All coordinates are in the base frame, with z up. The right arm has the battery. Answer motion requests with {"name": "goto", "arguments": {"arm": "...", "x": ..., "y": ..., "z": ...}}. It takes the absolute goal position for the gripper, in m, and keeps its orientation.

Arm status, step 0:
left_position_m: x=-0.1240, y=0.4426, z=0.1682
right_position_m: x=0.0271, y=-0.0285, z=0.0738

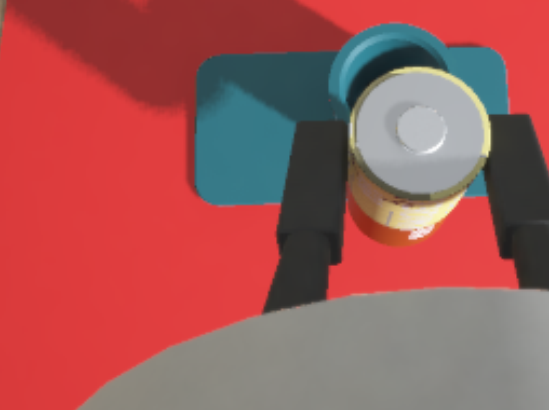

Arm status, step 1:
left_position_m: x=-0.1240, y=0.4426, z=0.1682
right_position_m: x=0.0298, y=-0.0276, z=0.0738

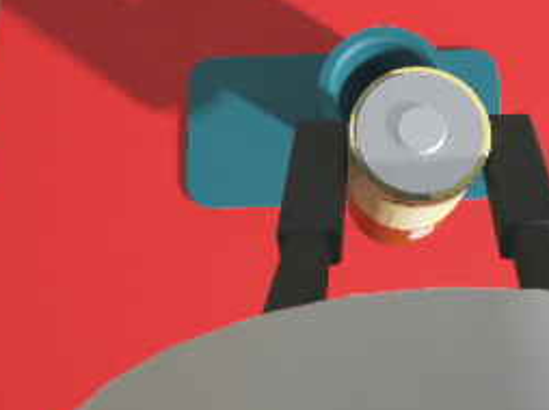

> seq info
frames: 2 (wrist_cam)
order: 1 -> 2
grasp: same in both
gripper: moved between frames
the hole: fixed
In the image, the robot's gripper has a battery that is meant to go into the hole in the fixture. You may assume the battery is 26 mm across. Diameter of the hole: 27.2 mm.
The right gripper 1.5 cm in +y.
{"name": "goto", "arguments": {"arm": "right", "x": 0.0298, "y": -0.0126, "z": 0.0738}}
